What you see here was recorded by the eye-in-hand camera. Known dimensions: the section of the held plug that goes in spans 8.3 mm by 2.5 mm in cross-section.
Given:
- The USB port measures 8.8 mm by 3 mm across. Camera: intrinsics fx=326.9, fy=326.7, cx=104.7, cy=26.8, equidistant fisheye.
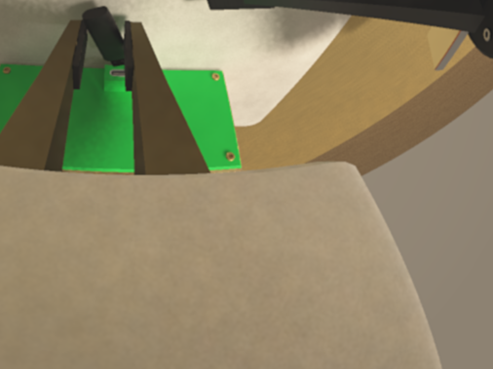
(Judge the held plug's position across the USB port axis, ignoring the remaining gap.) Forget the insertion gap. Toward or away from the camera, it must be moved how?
Away from the camera
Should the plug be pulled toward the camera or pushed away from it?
pushed
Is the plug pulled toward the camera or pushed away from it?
pulled
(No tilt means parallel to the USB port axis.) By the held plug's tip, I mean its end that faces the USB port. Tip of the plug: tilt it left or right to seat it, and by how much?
Left by 20°
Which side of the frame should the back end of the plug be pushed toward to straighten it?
Right
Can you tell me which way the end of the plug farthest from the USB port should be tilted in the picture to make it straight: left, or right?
Right
